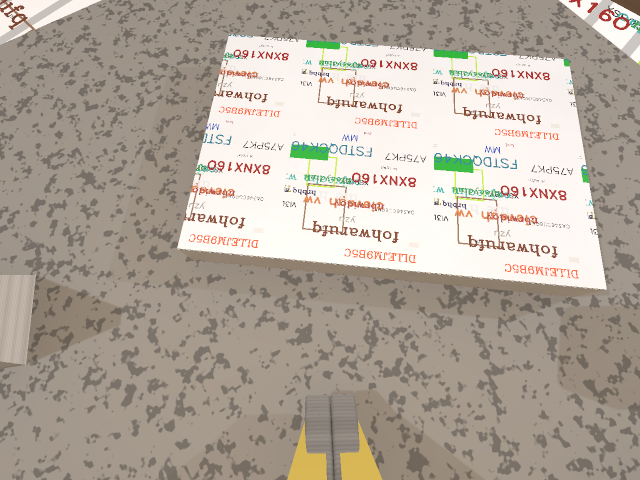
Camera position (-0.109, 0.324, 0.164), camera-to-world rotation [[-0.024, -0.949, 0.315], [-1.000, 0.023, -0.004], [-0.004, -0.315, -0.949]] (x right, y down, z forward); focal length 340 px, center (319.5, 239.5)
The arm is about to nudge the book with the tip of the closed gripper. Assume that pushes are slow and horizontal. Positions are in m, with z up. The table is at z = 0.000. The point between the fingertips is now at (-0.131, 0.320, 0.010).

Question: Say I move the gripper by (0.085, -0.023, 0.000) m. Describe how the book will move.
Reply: It slides along with almost no turn.

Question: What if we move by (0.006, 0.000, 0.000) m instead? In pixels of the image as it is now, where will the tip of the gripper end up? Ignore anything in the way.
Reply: (330, 391)
